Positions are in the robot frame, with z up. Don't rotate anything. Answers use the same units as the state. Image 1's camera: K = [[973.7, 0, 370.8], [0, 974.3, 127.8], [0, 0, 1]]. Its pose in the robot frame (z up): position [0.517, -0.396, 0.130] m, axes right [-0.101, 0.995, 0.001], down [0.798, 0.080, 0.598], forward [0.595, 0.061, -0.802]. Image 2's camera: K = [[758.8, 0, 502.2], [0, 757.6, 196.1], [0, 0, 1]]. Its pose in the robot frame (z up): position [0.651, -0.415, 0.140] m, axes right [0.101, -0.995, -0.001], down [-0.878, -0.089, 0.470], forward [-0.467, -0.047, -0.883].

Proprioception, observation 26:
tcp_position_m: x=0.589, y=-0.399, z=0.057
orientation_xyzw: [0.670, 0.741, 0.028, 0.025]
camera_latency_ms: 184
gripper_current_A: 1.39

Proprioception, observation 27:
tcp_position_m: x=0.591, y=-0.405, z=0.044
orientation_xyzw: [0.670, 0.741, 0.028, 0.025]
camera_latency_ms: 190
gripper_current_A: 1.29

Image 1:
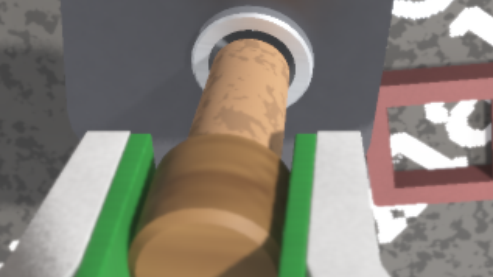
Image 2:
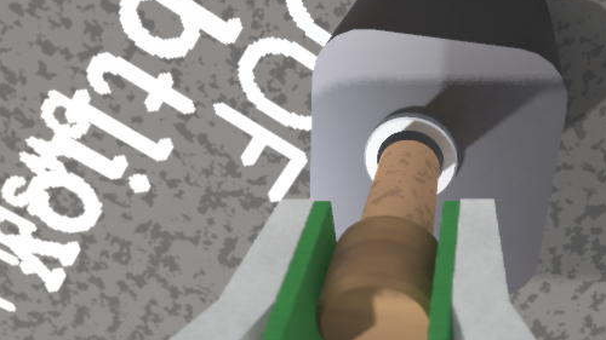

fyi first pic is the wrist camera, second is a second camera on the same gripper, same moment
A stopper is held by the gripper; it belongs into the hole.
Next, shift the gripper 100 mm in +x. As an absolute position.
x=0.691, y=-0.405, z=0.044
